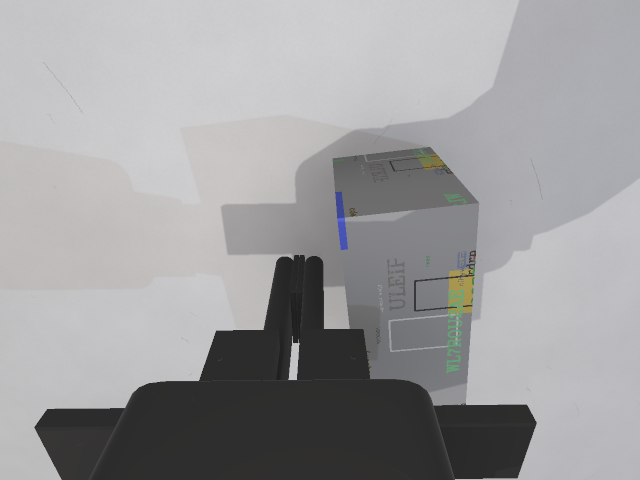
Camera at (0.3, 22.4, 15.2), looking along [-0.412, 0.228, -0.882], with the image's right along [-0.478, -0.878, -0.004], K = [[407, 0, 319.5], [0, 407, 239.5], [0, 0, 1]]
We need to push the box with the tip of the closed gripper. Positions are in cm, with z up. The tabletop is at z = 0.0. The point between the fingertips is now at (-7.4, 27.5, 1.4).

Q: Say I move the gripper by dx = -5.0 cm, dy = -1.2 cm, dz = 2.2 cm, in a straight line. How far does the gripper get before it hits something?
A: About 1.6 cm
